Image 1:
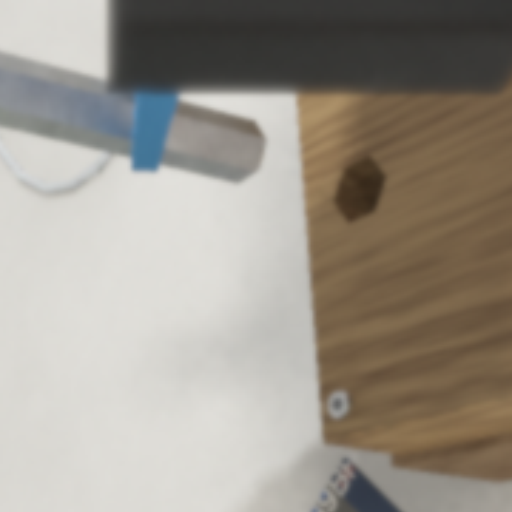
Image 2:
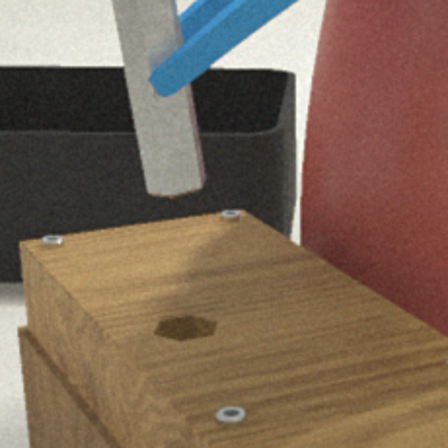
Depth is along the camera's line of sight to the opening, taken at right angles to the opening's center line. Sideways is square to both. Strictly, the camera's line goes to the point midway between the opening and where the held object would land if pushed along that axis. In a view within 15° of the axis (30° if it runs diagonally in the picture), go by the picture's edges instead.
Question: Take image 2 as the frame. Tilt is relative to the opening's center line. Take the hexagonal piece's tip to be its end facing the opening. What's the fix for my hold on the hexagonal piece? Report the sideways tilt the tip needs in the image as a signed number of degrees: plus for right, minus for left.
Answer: -7°
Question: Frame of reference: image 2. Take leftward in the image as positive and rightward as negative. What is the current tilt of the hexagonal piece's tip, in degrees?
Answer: -7°
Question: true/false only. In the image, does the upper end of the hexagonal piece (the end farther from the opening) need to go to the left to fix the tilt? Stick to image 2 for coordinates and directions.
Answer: false
